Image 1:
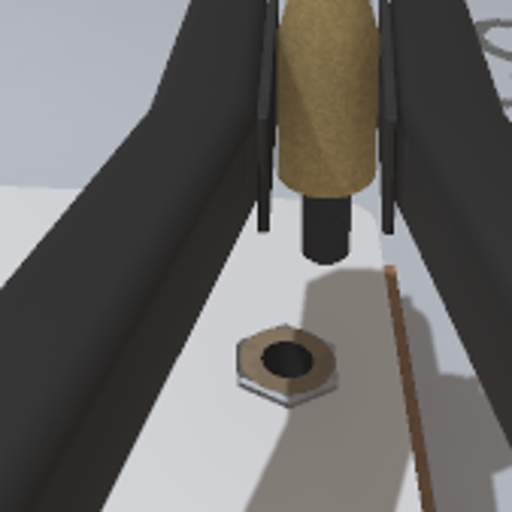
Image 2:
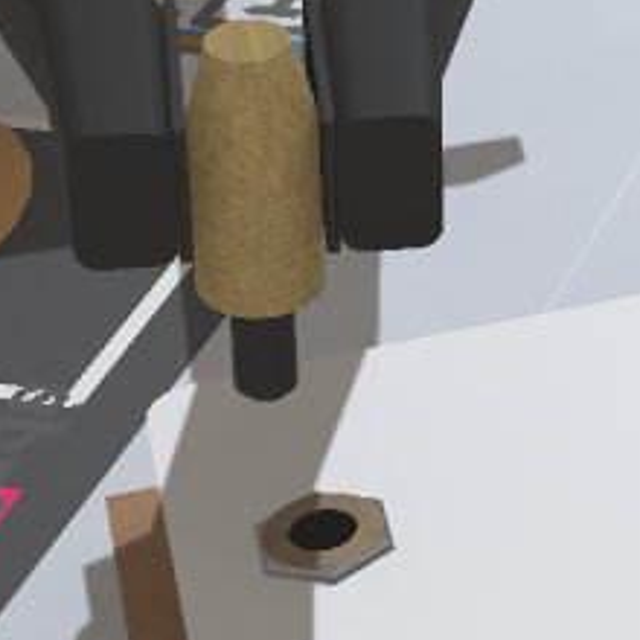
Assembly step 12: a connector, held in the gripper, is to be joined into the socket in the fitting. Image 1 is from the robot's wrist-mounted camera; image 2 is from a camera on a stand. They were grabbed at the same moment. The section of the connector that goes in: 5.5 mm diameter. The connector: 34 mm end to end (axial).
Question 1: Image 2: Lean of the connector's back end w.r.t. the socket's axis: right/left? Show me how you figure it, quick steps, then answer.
Tip at (266, 388)
30 mm back along its center line: (249, 86)
If it were straight, that would be at (213, 83)
The difference has a component of 35.4 px right
At about 12.41 px/mm, that's 35.4 / 12.41 = 2.9 mm
Its back end leans asin(2.9 / 30) = 6° that way, so its tip points left
Answer: Right
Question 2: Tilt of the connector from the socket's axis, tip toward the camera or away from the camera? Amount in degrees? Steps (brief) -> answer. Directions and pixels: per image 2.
Tip at (266, 388)
30 mm back along its center line: (249, 86)
If it were straight, that would be at (213, 83)
The difference has a component of 7.0 px toward the camera
At about 5.92 px/mm, that's 7.0 / 5.92 = 1.2 mm
Its back end leans asin(1.2 / 30) = 2° that way, so its tip points away from the camera
Answer: Away, 2°
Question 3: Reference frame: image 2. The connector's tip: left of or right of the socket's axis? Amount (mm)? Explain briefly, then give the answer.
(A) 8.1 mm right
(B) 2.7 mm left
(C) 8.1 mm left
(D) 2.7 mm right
Tip at (266, 388), socket at (322, 530)
Gap along the axis ≈ 15.4 mm
Pushed straight in, it lands at (291, 533)
Its miss has a component of 31.5 px left
Scale that way ≈ 11.5 px/mm
Offset = 31.5 / 11.5 = 2.7 mm
Answer: B
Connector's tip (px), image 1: (325, 255)
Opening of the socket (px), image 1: (287, 359)
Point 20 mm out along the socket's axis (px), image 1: (305, 216)
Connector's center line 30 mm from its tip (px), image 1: (328, 12)
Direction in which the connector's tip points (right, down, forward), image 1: [-0.02, 0.93, 0.37]
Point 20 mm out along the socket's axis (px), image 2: (290, 340)
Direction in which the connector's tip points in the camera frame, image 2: [0.00, 0.85, 0.53]
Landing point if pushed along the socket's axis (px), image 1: (311, 363)
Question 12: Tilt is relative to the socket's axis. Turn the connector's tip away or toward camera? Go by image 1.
away
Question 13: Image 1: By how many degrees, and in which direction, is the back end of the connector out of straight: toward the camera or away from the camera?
2°, away from the camera
